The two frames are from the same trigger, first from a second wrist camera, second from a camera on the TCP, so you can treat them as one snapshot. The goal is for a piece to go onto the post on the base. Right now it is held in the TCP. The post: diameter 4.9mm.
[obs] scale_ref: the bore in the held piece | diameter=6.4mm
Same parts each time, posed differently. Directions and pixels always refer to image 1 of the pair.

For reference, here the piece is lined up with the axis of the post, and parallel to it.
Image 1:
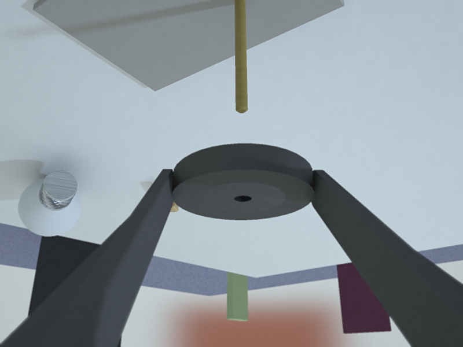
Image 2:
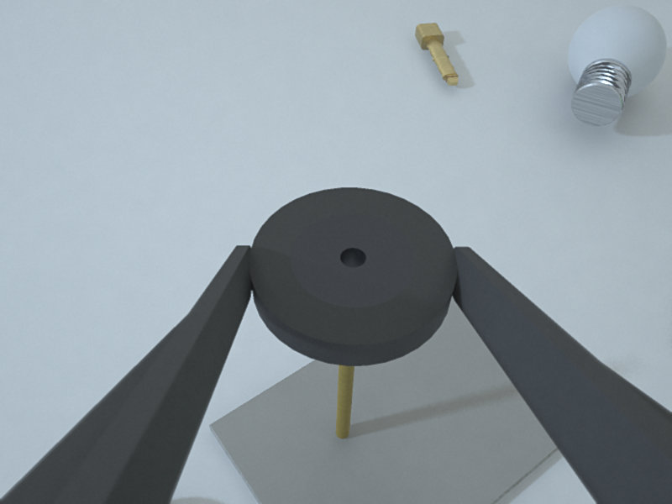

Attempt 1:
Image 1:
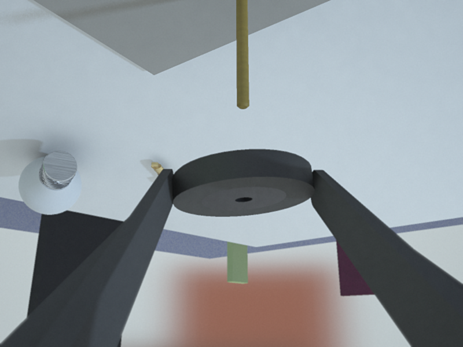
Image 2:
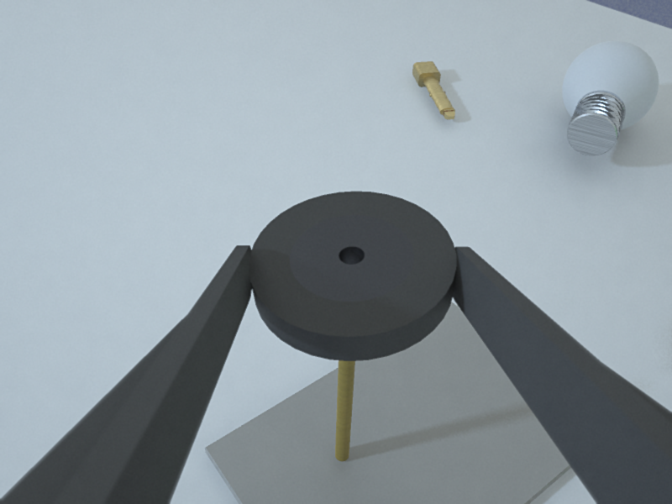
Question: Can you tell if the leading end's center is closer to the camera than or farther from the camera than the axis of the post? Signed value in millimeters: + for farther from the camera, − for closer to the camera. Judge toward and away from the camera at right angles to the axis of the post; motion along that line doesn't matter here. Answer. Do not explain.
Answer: 1.6
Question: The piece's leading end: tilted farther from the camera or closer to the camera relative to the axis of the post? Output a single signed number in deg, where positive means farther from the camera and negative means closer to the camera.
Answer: 0
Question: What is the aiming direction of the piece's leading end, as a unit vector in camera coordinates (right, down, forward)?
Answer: [-0.08, -0.94, 0.32]

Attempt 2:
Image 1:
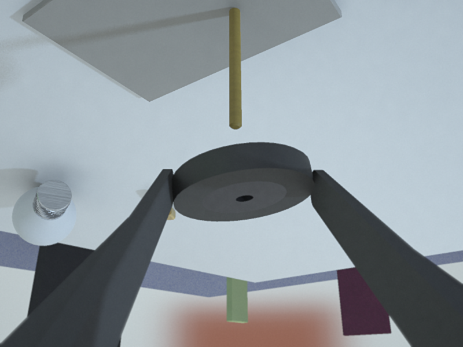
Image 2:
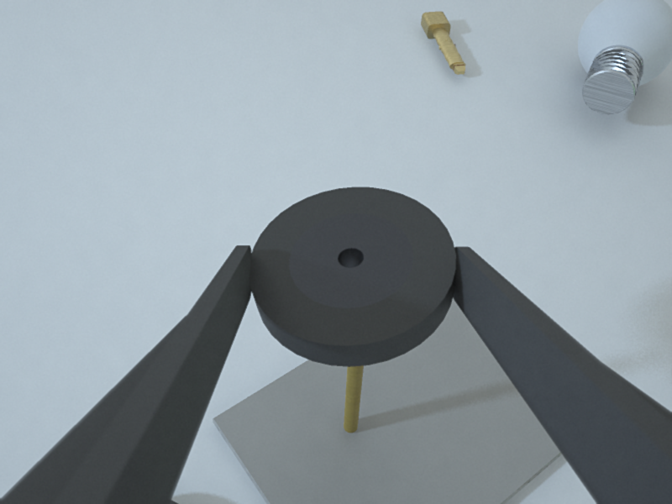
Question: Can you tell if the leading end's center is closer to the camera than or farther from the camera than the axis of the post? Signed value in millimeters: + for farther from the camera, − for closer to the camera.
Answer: 2.1
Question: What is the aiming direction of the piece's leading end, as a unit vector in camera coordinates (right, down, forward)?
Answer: [-0.13, -0.91, 0.40]

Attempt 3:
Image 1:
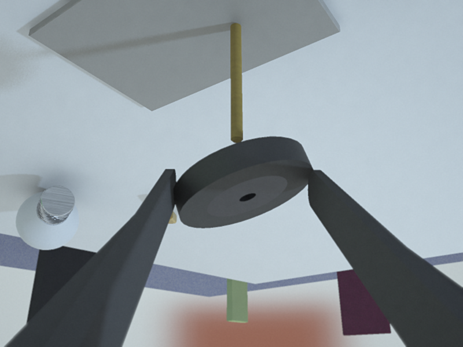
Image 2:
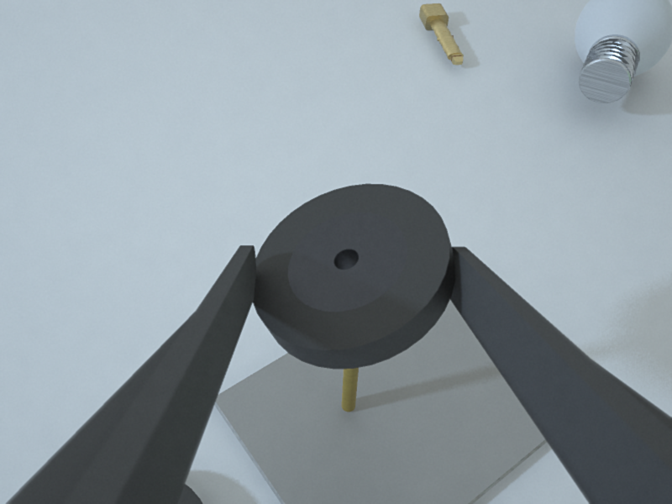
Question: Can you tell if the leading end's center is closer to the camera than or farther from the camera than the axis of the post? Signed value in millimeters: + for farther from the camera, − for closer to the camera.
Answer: -4.6
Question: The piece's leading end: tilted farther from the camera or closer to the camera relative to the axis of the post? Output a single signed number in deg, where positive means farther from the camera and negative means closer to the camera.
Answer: 1
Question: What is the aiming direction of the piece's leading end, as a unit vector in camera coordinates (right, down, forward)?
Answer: [-0.32, -0.86, 0.40]

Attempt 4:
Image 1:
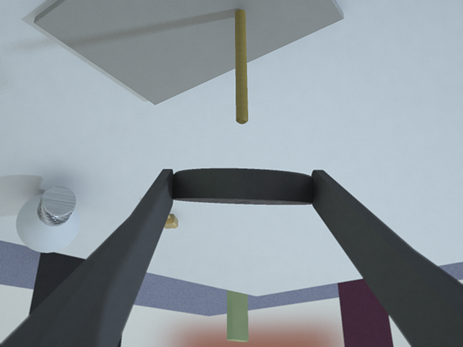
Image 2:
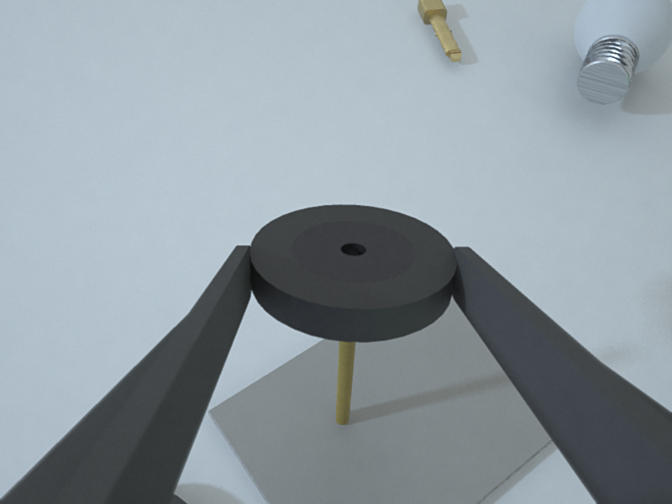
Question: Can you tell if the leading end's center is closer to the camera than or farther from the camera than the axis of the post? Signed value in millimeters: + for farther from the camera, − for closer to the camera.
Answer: -0.2
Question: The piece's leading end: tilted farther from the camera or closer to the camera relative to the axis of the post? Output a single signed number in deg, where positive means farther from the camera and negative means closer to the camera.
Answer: -20
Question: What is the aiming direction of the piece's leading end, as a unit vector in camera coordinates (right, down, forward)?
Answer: [0.03, -0.99, 0.10]
